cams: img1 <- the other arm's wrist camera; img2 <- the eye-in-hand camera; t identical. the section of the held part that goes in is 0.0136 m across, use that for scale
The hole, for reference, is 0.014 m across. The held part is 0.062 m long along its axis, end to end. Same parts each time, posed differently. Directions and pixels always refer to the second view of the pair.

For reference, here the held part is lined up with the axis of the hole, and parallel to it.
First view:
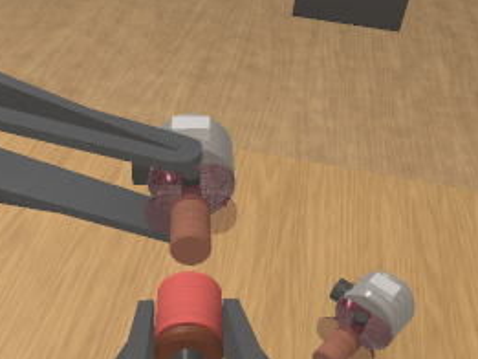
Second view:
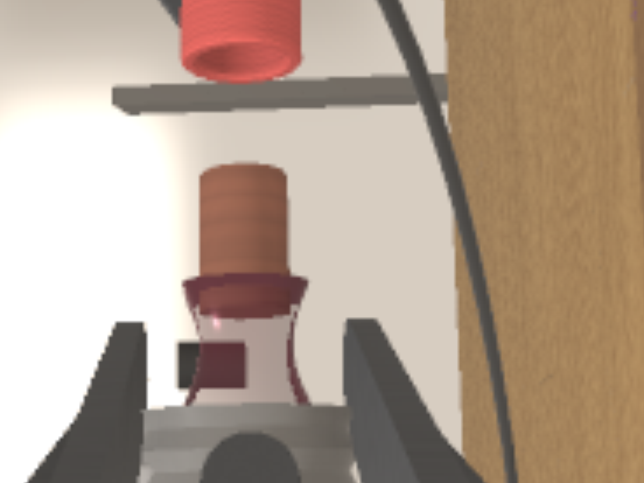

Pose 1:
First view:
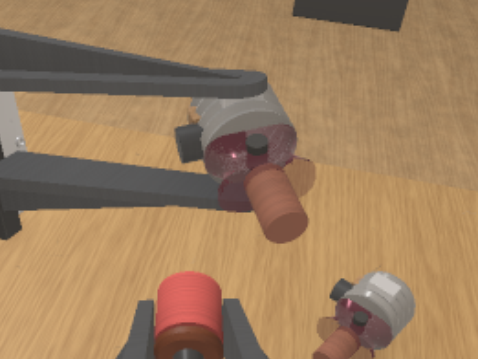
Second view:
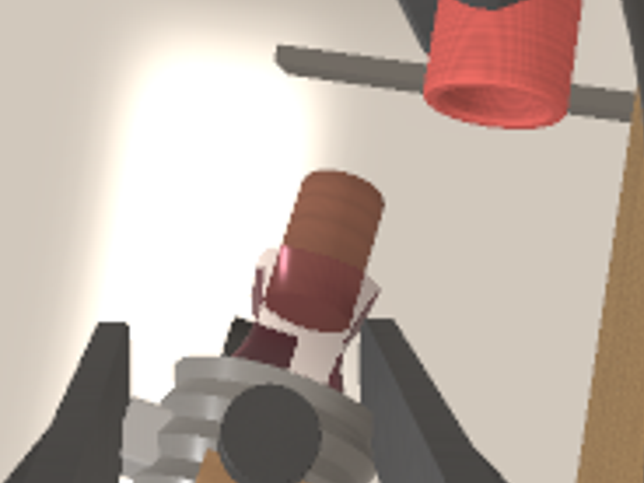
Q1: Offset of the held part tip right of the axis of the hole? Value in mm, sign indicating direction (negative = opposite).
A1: -19.2
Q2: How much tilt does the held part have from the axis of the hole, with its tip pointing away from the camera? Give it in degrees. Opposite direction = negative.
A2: +14.0
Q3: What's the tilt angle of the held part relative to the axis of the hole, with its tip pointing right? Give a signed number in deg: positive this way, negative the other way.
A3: +5.5
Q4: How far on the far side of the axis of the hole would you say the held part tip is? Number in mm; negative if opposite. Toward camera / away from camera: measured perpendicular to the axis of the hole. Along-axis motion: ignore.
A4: +27.9
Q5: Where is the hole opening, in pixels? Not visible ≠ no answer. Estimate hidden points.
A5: (493, 107)
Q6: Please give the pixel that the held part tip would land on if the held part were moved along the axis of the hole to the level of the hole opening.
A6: (353, 140)

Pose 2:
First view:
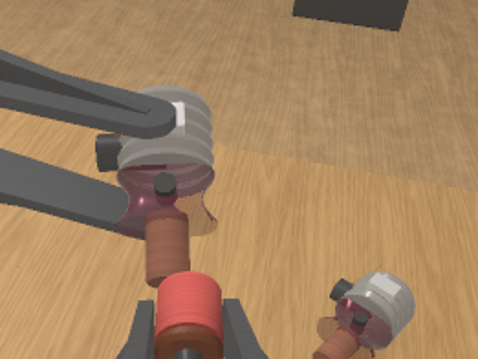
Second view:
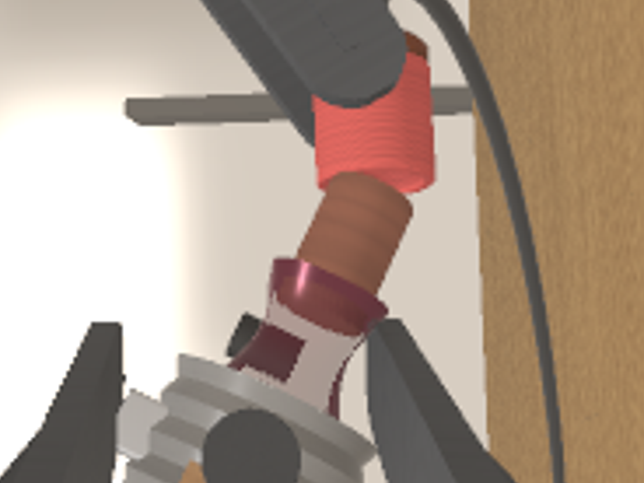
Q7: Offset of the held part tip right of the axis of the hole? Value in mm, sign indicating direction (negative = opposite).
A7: -0.4
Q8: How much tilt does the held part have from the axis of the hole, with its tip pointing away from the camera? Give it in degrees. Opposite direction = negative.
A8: +6.2
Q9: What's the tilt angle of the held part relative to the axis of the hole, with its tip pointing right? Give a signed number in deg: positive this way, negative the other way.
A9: +25.5
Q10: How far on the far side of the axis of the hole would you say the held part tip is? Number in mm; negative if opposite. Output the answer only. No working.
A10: -6.5
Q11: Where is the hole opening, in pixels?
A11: (376, 184)
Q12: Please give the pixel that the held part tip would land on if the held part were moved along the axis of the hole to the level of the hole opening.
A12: (373, 173)

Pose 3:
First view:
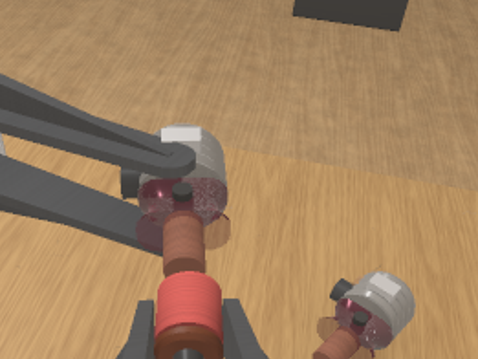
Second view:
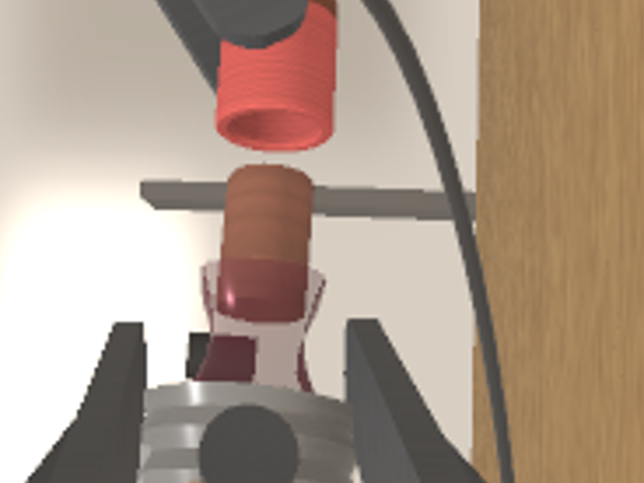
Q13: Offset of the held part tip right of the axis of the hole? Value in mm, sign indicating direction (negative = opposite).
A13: +0.1
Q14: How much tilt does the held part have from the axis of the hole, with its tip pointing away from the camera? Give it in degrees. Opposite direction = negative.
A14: +1.9
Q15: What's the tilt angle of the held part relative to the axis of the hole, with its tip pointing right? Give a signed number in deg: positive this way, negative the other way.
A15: +1.4
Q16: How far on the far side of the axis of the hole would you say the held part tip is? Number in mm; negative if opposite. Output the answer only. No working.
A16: -1.8
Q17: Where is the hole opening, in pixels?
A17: (273, 131)
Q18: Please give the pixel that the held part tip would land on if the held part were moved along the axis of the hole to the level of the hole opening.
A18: (274, 126)

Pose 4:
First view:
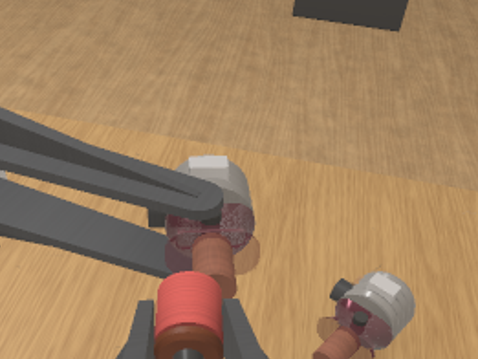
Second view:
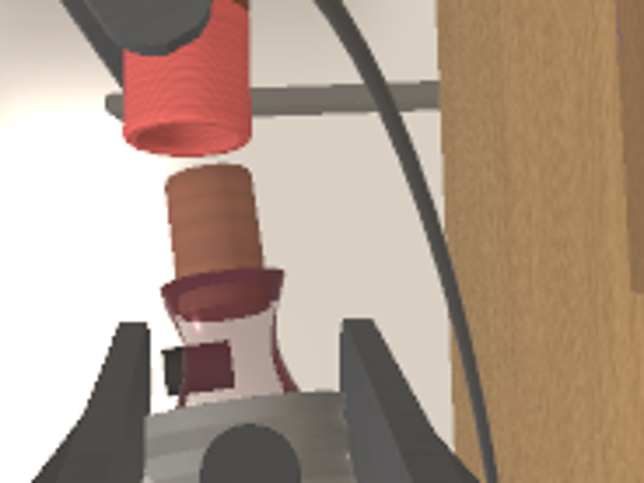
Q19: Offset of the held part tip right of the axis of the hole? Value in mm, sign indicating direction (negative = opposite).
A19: +3.1
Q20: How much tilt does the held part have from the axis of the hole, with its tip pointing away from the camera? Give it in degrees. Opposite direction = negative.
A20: +2.0
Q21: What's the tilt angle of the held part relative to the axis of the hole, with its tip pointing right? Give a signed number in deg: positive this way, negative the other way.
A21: -6.8
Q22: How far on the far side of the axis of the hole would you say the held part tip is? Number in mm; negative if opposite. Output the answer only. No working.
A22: +7.7
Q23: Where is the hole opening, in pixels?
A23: (187, 140)
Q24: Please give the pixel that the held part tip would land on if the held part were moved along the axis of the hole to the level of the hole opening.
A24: (207, 154)

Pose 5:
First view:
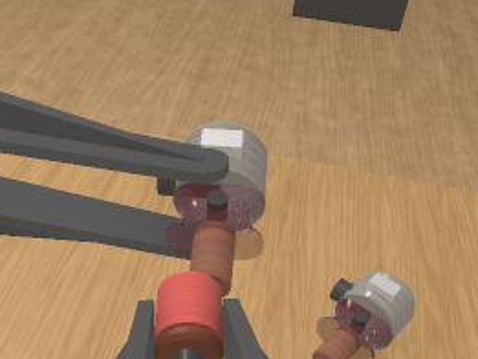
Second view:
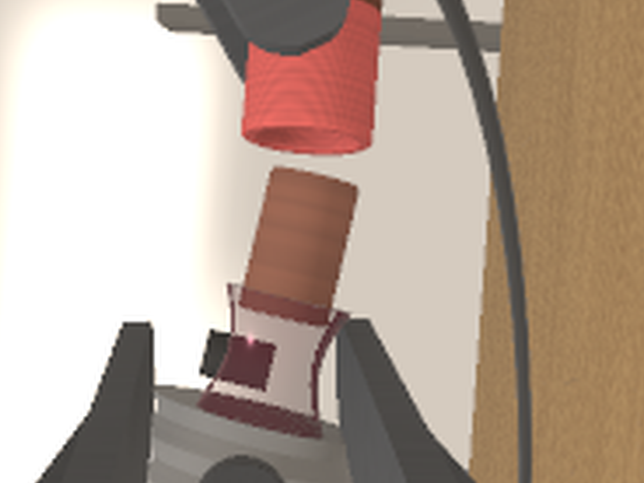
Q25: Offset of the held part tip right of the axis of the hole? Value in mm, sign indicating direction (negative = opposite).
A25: +1.8
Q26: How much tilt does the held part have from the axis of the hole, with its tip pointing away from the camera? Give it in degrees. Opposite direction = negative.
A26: -5.8
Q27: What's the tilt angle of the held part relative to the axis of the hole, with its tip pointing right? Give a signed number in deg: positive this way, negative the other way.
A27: +8.7
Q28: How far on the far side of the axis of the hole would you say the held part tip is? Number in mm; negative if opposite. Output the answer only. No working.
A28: +6.0
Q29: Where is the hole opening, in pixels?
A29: (306, 141)
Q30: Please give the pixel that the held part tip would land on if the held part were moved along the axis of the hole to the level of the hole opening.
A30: (317, 151)
